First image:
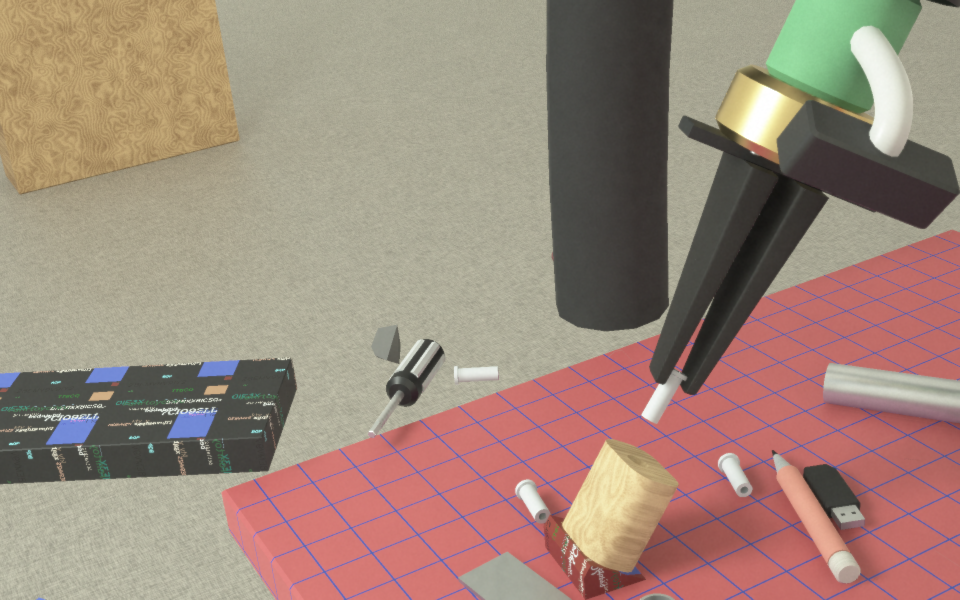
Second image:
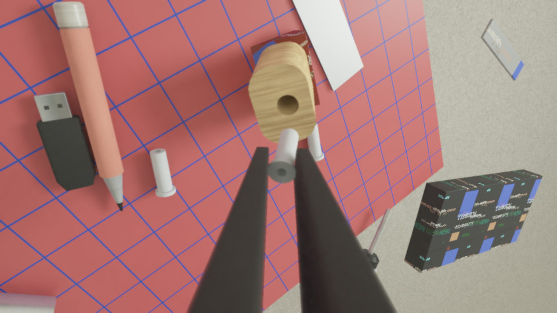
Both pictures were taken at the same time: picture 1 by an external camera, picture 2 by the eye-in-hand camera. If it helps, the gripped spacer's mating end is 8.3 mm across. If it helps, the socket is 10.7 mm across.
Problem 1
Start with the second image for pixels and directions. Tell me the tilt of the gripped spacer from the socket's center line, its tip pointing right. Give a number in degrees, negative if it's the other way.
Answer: +4

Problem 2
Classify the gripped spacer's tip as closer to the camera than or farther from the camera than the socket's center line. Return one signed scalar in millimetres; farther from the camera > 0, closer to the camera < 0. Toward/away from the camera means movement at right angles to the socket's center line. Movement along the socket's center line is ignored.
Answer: +7

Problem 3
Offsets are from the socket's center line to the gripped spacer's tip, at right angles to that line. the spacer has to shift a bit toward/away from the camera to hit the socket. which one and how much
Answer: toward, 7 mm

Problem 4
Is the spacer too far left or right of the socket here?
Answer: right

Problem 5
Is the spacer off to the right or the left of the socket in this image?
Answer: The right

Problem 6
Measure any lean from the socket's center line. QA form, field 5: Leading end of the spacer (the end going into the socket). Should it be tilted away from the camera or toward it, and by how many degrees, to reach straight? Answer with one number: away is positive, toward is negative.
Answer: 6°
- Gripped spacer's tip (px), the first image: (649, 419)
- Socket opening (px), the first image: (637, 461)
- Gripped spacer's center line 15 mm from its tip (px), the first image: (665, 391)
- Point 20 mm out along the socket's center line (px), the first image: (657, 423)
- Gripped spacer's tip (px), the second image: (289, 136)
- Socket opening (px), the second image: (287, 105)
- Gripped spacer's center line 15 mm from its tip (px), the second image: (285, 156)
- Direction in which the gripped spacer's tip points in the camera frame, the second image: [0.15, -0.60, 0.79]
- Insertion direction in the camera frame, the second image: [0.06, -0.52, 0.85]
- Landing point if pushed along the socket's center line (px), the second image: (290, 119)
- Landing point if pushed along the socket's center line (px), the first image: (631, 453)

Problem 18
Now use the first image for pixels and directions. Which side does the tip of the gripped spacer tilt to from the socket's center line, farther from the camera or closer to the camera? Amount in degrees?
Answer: 7° closer

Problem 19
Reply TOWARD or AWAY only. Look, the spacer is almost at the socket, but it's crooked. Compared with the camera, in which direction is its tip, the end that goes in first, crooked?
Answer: TOWARD

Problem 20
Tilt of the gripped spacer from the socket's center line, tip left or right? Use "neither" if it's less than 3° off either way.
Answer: neither
